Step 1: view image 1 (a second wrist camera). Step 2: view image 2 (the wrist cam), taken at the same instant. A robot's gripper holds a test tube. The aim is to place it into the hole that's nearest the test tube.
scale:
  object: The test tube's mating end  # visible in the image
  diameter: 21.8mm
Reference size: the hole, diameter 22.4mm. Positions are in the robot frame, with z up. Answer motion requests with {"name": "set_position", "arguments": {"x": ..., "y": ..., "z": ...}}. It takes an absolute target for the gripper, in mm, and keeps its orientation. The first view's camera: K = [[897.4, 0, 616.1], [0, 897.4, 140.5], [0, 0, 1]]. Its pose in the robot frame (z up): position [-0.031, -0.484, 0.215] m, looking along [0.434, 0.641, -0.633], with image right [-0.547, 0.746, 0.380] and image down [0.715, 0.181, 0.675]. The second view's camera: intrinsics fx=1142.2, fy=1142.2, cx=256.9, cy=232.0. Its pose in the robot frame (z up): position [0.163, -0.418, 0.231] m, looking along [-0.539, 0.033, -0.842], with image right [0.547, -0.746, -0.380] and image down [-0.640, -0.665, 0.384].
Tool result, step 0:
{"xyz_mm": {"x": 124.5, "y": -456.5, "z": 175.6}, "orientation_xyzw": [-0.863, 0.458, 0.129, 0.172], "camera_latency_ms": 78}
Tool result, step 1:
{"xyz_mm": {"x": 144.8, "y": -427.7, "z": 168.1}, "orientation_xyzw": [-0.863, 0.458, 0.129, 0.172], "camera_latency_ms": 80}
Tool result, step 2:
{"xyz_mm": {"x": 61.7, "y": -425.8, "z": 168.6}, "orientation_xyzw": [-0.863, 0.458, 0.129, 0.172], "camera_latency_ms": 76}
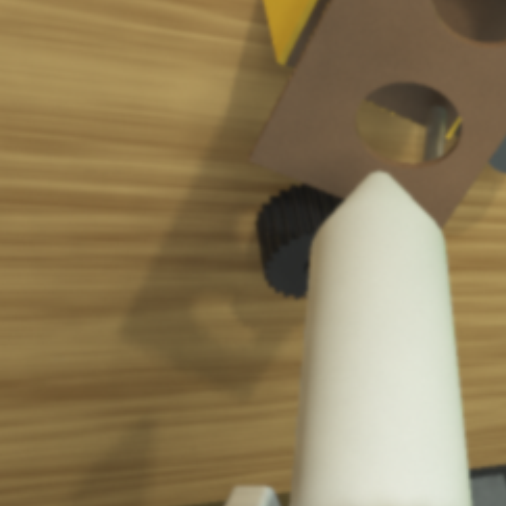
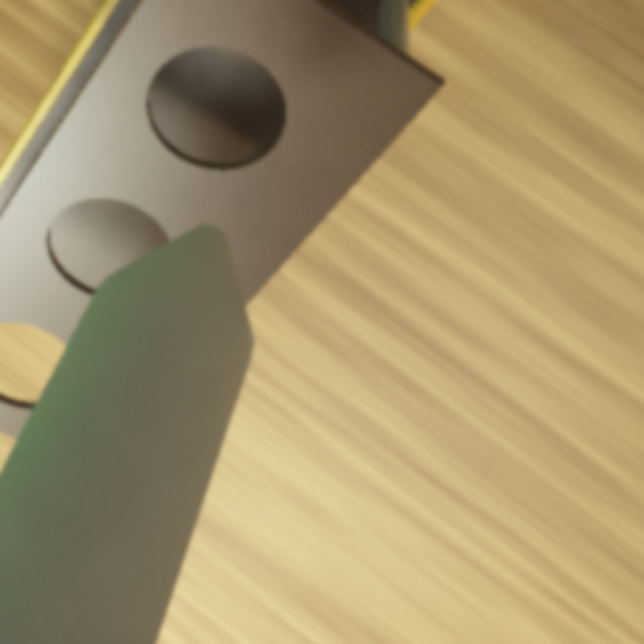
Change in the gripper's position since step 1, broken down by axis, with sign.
{"x": -83.1, "y": 1.9, "z": 0.5}
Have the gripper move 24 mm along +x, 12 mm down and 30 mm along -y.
{"name": "set_position", "arguments": {"x": 85.7, "y": -455.8, "z": 156.6}}
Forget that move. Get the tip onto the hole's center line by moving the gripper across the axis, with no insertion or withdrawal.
{"name": "set_position", "arguments": {"x": 64.8, "y": -421.0, "z": 170.3}}
